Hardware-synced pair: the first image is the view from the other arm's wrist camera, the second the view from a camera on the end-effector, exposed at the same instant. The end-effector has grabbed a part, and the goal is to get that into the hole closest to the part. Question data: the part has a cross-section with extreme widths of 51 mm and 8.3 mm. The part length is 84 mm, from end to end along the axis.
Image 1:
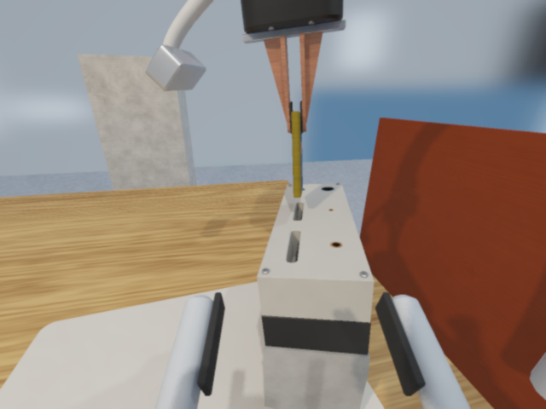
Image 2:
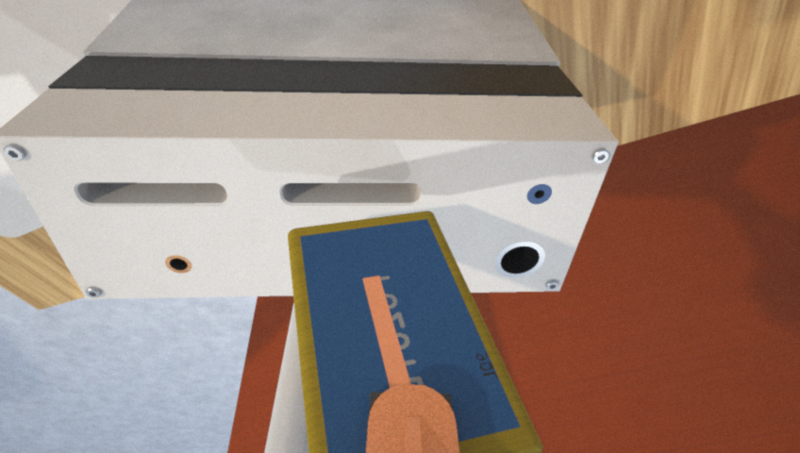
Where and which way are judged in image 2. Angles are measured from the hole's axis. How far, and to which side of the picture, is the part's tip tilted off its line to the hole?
10° to the left
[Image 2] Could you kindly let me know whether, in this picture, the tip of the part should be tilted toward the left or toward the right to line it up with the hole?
The tip should be tilted toward the right.
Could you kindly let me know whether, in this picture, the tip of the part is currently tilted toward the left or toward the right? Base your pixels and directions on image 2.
The tip is tilted toward the left.
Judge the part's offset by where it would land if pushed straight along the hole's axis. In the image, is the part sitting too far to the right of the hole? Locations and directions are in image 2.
Yes
